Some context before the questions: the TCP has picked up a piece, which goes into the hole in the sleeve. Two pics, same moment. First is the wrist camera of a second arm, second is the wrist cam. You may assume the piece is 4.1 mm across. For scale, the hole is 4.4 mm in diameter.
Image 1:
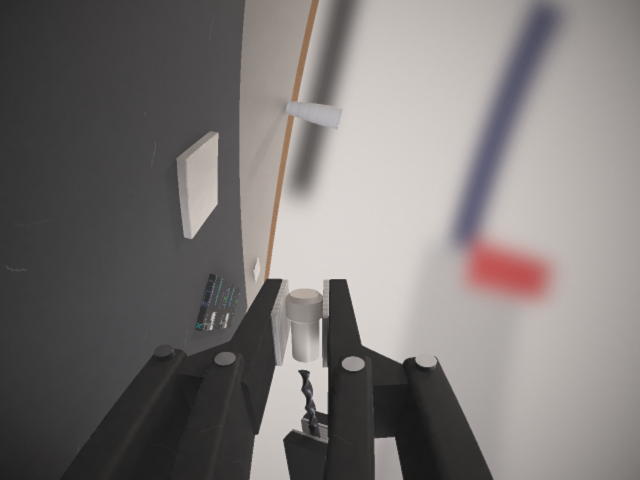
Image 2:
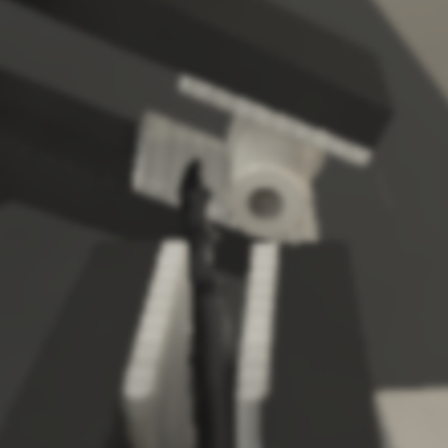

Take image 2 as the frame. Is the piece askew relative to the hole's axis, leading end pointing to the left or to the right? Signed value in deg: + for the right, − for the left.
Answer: -10

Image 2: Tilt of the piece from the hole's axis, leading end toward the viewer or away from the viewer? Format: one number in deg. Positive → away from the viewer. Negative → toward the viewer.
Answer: 3

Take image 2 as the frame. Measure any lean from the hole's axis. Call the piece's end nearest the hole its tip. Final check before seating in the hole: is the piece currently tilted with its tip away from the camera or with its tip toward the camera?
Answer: It is tilted with its tip 3° away from the camera.

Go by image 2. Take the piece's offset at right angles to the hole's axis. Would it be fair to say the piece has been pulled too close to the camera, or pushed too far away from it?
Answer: pulled

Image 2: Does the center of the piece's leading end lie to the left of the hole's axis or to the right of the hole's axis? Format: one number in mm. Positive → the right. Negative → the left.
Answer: -8.8

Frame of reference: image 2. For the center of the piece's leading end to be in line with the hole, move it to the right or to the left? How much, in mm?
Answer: 8.8 mm right
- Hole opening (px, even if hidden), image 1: (305, 356)
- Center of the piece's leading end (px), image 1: (303, 371)
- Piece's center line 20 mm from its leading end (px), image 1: (310, 408)
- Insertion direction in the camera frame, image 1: [0.00, -0.99, -0.16]
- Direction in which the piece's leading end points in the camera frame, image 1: [-0.08, -0.95, -0.31]
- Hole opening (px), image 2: (265, 203)
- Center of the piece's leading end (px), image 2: (194, 172)
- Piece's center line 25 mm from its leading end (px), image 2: (204, 280)
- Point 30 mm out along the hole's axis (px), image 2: (238, 343)
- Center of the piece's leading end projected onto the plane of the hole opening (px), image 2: (195, 170)
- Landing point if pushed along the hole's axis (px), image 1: (303, 370)

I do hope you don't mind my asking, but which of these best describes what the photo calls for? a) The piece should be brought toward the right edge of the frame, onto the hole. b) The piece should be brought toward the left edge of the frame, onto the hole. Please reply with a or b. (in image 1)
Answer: a

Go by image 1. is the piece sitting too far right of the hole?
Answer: no

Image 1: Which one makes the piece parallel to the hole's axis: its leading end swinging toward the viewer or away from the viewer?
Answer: Away

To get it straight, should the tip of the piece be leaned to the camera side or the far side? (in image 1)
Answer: Lean it 9° to the far side.
